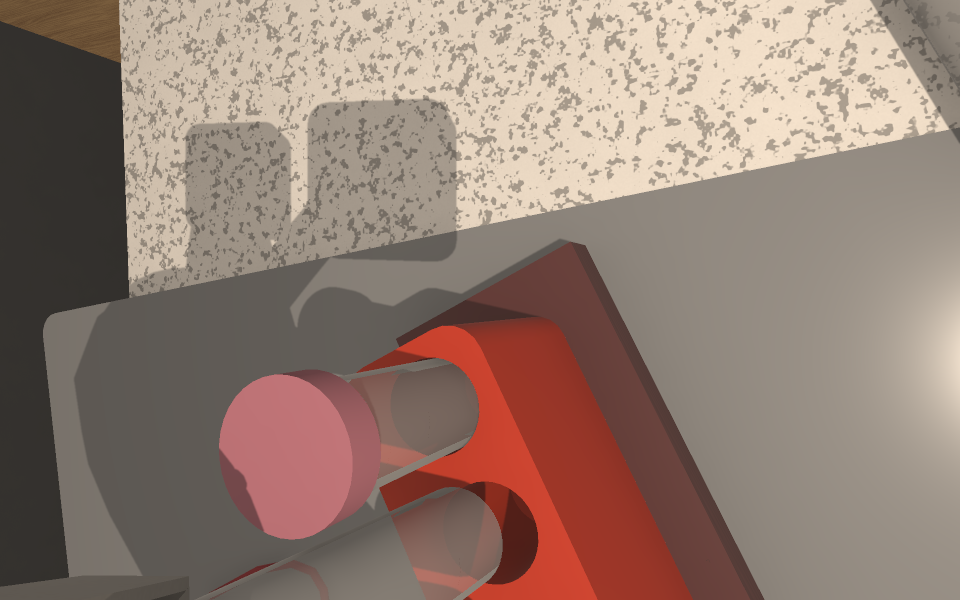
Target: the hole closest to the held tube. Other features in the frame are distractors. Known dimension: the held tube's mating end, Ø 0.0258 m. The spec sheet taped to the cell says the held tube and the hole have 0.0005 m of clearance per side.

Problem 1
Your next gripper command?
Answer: Tilt the held tube's rear end 5 deg right, pivoting on its tip. Move the held tube 0.63 cm right. Then push it straight in.
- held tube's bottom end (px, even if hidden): (459, 536)
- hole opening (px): (489, 532)
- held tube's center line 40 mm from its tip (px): (364, 592)
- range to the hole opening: 19.5 cm
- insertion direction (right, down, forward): [0.39, -0.01, 0.92]
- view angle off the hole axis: 29 deg
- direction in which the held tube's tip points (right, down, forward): [0.47, 0.00, 0.89]
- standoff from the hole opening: 0.52 cm
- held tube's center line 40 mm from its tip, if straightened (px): (378, 597)
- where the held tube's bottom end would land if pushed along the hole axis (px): (467, 530)
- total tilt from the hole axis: 5 deg
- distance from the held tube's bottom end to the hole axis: 0.63 cm
